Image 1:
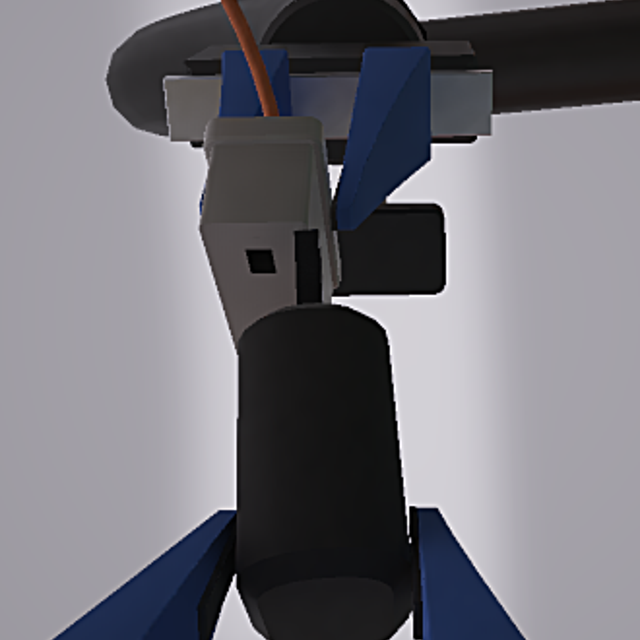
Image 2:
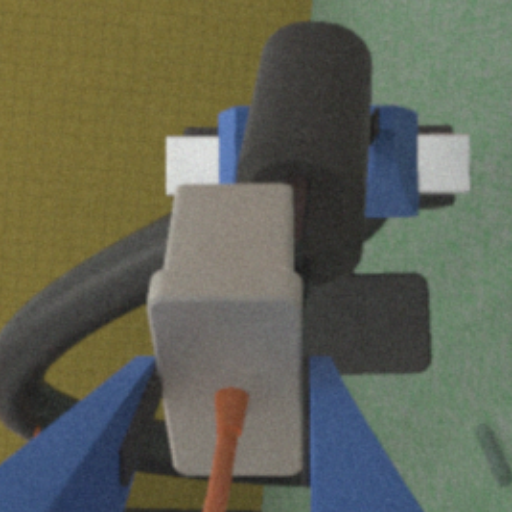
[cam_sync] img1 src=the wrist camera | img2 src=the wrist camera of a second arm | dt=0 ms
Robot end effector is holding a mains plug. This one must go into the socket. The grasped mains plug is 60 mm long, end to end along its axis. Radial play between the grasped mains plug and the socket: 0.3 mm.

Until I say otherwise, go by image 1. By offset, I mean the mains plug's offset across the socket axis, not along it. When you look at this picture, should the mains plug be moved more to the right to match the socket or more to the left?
left
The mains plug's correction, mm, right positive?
-7.4 mm
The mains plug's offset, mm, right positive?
7.4 mm
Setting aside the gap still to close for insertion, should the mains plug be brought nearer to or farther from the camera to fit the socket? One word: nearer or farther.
farther
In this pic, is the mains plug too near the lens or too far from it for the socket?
Too near
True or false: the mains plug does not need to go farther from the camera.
False
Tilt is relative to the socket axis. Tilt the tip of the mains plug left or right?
Right
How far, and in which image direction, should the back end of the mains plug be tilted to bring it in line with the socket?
5° to the left
